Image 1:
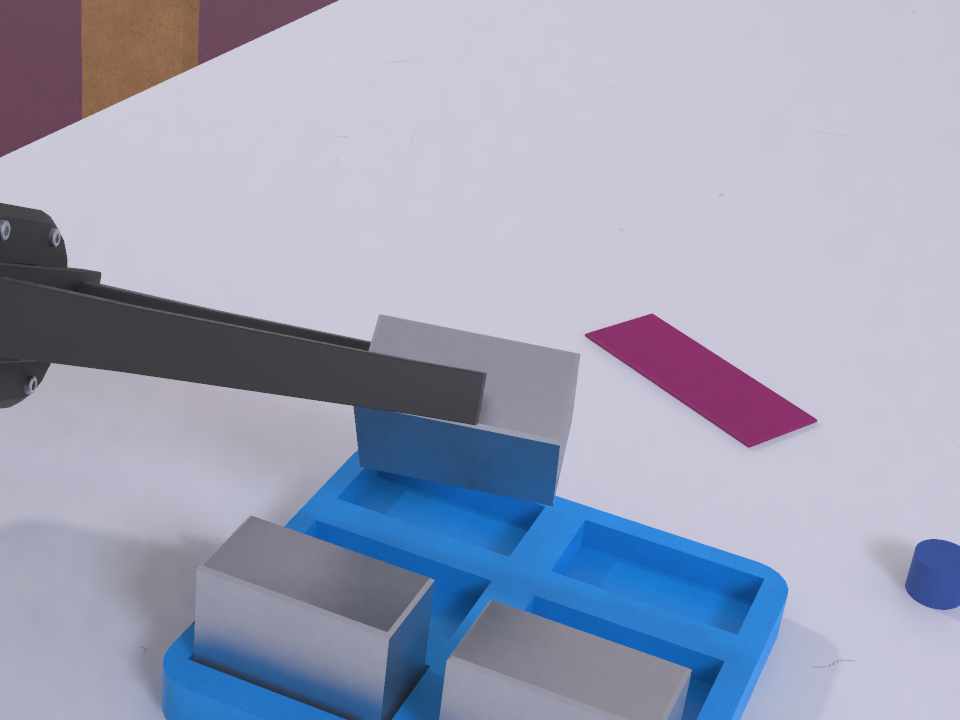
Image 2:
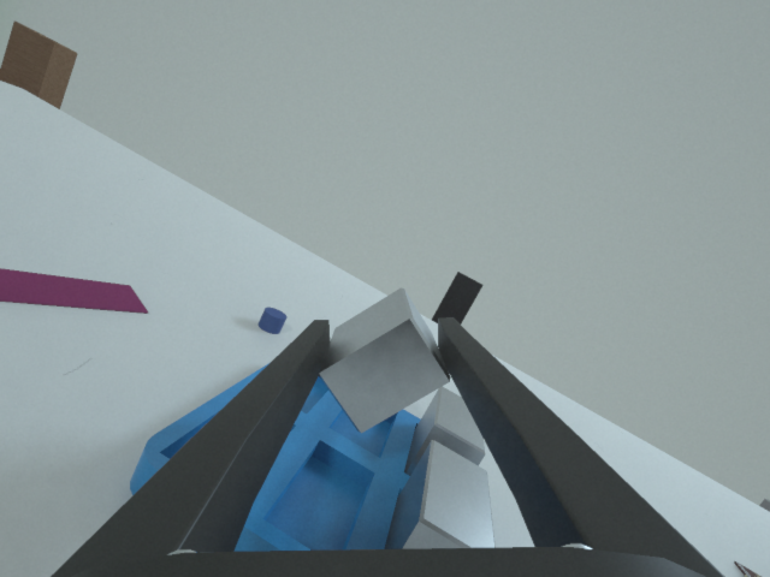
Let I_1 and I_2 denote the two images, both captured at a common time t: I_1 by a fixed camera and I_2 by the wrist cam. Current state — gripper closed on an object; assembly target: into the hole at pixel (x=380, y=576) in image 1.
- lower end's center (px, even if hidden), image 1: (466, 444)
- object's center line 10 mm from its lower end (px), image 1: (467, 426)
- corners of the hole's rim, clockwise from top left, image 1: (316, 519), (491, 580), (450, 638), (267, 572)
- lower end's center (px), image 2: (344, 374)
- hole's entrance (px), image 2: (327, 492)
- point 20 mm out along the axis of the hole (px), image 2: (352, 447)
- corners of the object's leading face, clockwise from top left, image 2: (334, 331), (362, 373), (357, 430), (318, 375)
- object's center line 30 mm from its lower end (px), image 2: (412, 333)
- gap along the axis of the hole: 36.2 mm
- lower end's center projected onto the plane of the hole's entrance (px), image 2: (304, 451)
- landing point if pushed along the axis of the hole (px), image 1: (452, 561)

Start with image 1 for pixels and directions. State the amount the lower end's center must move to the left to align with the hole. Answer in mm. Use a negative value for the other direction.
+17.9

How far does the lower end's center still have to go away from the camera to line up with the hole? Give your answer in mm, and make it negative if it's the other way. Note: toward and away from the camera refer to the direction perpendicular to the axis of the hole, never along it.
-10.0

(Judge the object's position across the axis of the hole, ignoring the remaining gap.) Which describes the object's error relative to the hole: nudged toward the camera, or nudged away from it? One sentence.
It's nudged away from the camera.

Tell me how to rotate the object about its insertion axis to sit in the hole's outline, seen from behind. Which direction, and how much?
Clockwise, 12.3 degrees

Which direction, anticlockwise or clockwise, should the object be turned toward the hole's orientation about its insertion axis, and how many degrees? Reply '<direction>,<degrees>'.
clockwise,12.3

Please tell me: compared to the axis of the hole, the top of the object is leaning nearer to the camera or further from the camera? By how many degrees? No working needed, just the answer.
nearer, 30.9°

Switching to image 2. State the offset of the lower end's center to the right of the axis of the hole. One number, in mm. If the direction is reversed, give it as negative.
-15.0

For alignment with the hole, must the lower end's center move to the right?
yes
